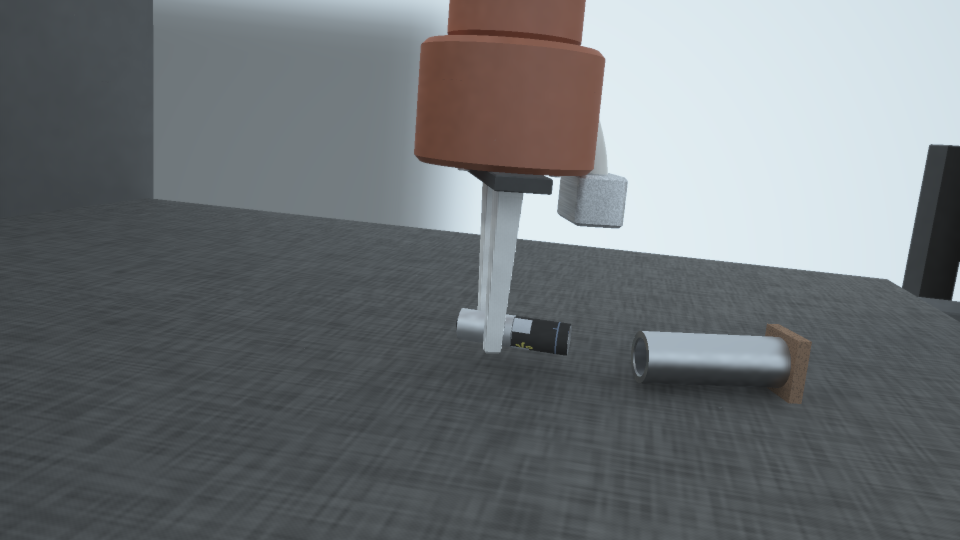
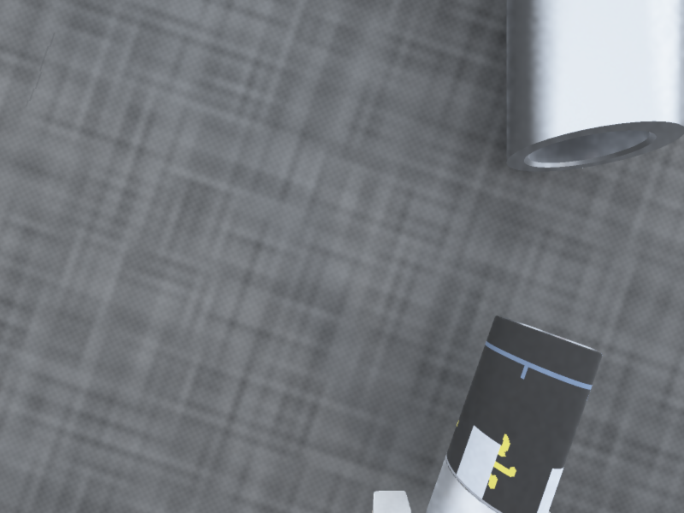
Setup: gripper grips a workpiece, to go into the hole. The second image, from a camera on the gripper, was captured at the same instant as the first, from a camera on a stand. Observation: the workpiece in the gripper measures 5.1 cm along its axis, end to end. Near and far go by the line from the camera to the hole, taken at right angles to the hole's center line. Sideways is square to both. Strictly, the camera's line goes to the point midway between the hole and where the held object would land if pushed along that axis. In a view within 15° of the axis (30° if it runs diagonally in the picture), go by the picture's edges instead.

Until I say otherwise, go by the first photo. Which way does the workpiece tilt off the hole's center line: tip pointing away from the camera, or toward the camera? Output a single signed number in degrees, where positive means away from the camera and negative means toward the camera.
-19
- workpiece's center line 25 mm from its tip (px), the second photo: x=492, y=481
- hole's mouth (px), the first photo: x=639, y=356

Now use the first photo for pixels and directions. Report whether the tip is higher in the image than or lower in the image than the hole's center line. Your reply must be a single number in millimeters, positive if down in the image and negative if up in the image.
-6.2

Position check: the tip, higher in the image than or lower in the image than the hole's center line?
higher
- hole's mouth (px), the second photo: x=582, y=152
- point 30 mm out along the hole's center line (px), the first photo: x=572, y=354

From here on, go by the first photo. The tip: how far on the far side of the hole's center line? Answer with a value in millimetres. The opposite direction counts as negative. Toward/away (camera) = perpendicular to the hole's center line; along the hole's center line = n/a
+7.6

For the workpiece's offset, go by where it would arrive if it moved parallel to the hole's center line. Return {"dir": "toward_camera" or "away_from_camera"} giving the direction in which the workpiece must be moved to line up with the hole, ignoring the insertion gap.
{"dir": "toward_camera"}

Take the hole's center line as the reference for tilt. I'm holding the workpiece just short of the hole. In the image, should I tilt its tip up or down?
Up
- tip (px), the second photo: x=544, y=331
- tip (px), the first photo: x=569, y=339
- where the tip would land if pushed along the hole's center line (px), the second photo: x=544, y=143
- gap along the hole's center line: 29.7 mm
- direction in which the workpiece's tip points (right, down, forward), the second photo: [0.34, -0.94, 0.01]
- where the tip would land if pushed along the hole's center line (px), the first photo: x=633, y=342
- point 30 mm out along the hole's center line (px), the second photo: x=582, y=327
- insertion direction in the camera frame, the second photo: [0.00, -1.00, 0.00]
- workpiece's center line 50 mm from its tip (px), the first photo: x=459, y=323

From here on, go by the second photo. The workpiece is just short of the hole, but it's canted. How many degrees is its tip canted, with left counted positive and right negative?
-15°
